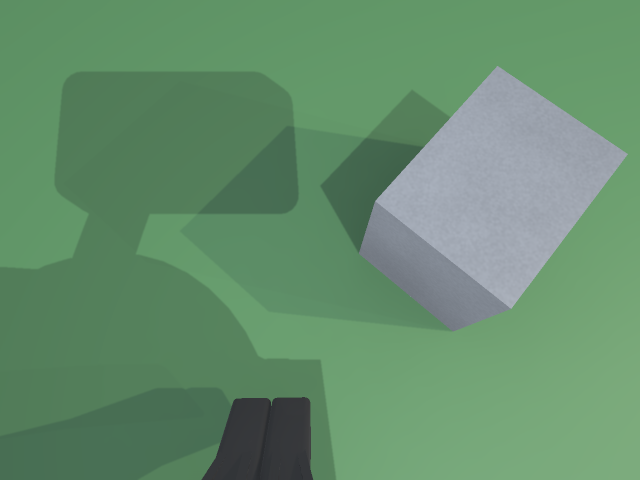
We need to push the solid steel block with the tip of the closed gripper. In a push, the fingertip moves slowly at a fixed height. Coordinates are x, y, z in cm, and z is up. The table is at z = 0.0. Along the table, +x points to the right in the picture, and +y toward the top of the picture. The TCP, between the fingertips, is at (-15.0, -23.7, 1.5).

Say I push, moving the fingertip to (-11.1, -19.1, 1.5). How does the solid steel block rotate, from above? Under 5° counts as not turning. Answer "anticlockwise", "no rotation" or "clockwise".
clockwise

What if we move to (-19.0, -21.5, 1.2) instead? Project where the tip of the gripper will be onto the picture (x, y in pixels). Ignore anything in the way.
(108, 321)

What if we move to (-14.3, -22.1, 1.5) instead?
(304, 342)

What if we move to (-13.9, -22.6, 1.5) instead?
(321, 366)
